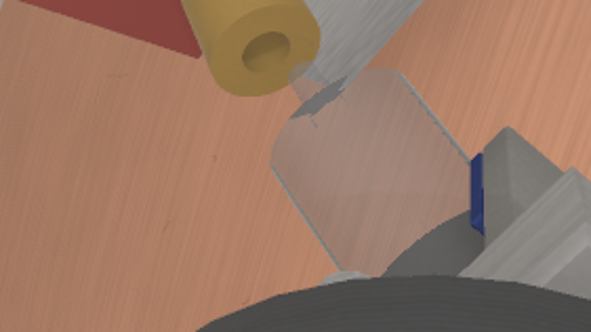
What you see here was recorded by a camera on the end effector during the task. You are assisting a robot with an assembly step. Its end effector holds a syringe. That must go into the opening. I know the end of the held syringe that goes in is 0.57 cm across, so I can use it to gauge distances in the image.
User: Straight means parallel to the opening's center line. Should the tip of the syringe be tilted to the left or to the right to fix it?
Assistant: The tip should be tilted to the right.

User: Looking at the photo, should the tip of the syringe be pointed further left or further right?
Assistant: It should be pointed further right.

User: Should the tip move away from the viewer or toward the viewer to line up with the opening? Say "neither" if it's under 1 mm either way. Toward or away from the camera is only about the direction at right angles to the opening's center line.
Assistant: Toward

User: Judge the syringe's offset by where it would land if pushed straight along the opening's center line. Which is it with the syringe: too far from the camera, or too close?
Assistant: Too far from the camera, 3.2 mm.

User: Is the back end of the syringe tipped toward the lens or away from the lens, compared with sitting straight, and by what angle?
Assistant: Away from the lens, 9°

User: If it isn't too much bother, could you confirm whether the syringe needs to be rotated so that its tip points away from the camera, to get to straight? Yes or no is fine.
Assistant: Yes
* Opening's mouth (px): [266, 52]
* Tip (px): [301, 72]
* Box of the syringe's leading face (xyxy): [288, 61, 314, 83]
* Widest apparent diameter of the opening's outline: 52 px
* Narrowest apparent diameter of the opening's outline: 36 px
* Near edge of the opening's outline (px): [257, 36]
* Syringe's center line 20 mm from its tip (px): [371, 169]
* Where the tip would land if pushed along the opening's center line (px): [292, 55]
